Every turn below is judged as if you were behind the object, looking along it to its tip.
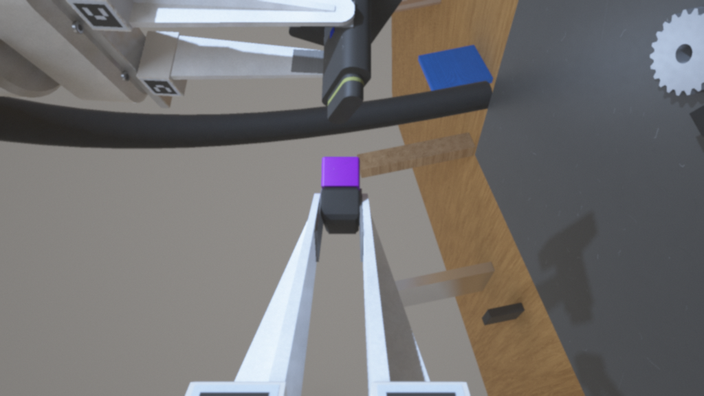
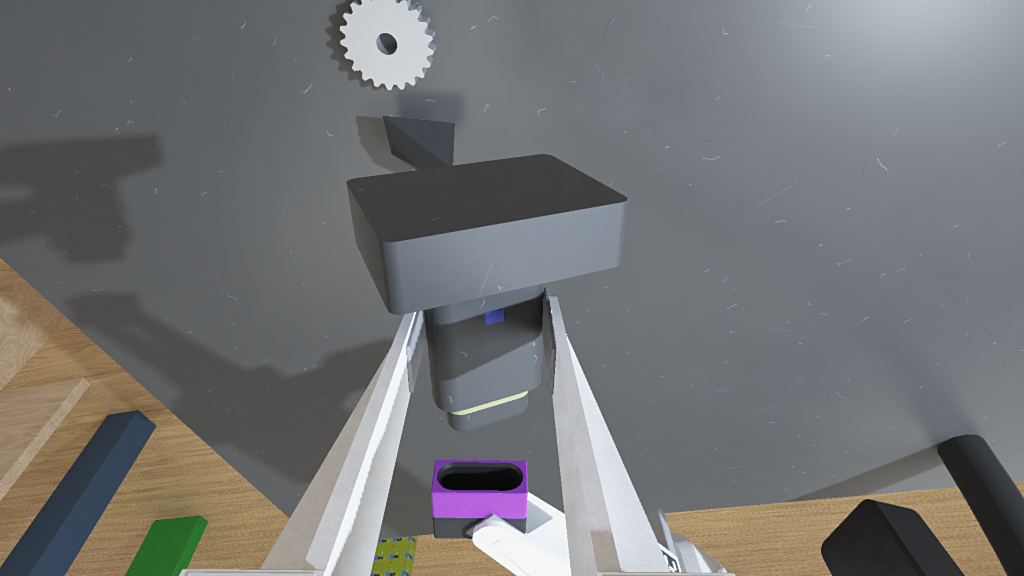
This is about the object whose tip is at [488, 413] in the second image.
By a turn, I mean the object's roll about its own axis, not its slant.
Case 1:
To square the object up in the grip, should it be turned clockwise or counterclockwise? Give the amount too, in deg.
23.6° clockwise
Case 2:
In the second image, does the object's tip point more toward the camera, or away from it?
away
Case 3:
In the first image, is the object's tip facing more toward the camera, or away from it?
toward
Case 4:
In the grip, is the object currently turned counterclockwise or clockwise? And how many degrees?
23.6° counterclockwise
